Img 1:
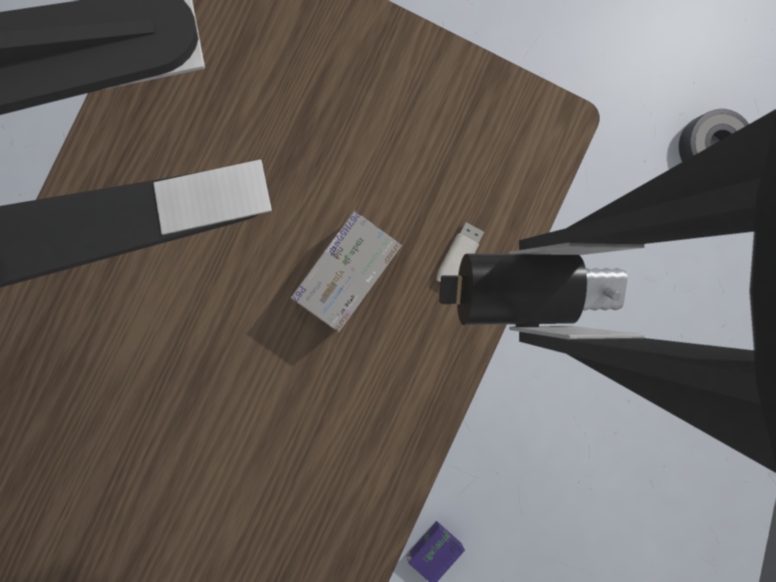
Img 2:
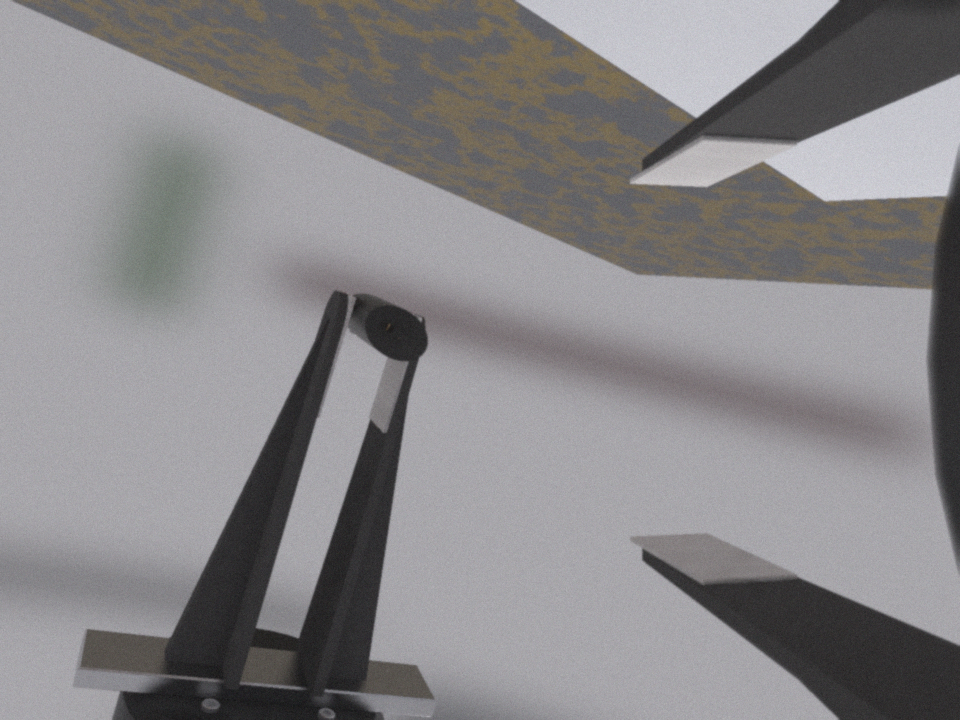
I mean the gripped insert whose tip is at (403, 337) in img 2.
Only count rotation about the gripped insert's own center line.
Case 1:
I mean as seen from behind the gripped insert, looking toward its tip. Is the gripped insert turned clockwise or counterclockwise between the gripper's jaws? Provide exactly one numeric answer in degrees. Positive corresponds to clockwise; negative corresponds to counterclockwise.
-16
